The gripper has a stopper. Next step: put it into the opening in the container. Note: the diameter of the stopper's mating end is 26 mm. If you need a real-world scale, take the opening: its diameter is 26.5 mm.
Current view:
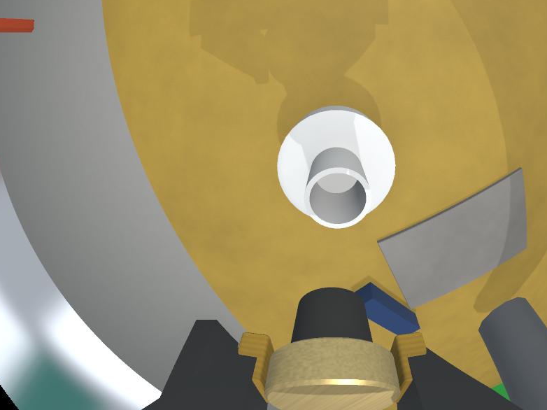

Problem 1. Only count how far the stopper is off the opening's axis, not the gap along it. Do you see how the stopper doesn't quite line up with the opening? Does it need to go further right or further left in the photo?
It needs to go further right.
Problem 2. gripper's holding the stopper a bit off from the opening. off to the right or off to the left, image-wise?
to the left
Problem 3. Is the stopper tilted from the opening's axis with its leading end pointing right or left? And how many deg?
Left, 1°
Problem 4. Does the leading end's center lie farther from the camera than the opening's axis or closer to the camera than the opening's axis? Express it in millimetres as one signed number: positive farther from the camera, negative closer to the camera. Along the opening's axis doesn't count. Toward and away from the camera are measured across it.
24
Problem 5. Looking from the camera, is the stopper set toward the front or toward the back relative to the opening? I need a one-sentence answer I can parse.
It is set toward the back.
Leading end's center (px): [331, 309]
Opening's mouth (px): [337, 199]
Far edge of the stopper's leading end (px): [332, 327]
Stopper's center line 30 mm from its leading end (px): [332, 382]
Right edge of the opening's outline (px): [366, 199]
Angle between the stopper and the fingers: 1°
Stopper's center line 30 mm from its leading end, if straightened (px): [331, 382]
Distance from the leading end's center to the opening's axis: 24 mm
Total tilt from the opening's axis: 1°
